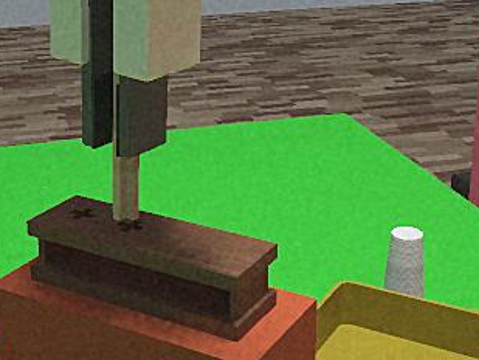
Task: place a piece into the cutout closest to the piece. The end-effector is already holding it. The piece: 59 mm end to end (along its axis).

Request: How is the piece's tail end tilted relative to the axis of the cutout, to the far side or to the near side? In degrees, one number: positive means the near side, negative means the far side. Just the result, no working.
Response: 2
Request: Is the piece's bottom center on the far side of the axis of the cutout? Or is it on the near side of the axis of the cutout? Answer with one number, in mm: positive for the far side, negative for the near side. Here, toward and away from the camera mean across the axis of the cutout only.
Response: -2
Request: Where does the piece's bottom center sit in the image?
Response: (125, 215)
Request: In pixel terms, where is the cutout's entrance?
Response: (130, 225)
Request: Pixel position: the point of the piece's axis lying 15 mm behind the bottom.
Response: (125, 180)
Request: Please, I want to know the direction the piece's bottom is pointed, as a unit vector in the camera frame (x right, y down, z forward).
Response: [-0.05, 0.95, 0.32]
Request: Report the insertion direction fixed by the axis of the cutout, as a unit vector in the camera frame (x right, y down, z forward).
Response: [0.00, 0.95, 0.30]
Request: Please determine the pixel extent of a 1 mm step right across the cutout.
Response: 2.6
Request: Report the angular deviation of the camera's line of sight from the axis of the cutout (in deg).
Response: 65 deg
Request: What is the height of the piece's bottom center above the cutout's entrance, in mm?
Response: 5 mm
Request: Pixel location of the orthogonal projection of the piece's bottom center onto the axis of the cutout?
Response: (129, 213)
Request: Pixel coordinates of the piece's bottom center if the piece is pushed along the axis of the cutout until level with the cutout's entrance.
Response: (126, 228)
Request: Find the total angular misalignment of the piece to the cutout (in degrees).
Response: 3 deg
